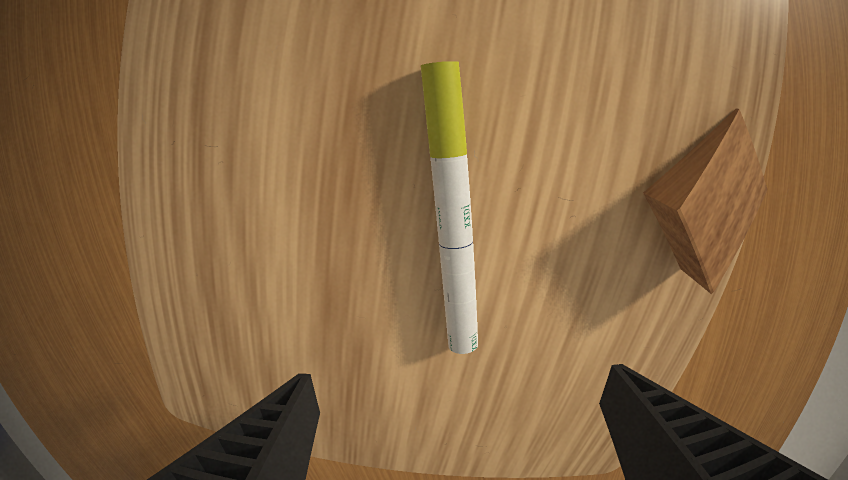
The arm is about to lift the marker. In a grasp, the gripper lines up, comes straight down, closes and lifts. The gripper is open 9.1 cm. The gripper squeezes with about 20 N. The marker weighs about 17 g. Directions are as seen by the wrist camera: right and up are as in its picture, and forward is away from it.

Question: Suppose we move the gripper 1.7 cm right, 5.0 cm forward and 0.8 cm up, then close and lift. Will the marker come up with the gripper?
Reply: No

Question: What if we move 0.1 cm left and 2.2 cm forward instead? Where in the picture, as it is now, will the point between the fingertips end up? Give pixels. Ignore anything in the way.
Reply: (454, 372)

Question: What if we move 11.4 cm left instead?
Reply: (144, 369)

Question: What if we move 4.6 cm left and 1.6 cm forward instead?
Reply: (325, 376)

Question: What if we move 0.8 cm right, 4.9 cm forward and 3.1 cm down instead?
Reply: (469, 416)

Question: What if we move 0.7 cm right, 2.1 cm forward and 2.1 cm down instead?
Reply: (477, 424)

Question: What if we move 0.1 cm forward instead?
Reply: (464, 396)
